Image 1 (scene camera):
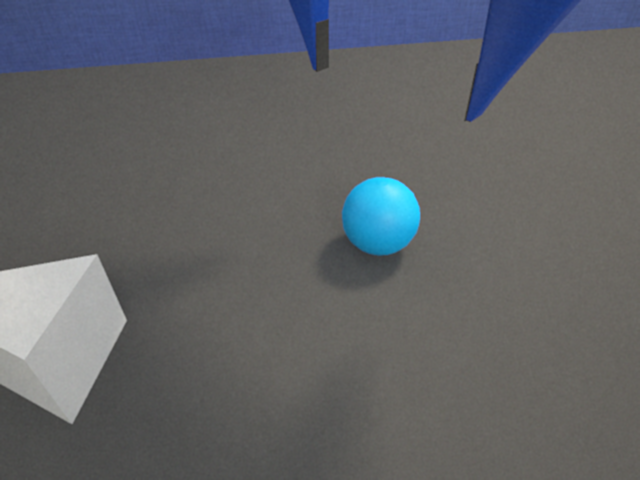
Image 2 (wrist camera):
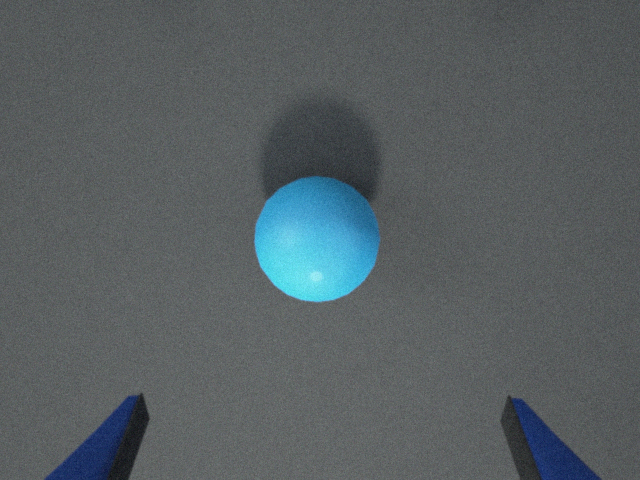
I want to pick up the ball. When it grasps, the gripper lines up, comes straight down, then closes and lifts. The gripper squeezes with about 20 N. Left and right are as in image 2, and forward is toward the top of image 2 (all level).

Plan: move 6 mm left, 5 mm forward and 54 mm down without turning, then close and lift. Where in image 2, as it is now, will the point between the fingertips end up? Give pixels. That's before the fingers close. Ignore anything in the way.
(304, 253)

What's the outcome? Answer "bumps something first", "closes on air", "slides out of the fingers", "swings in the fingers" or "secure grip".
slides out of the fingers
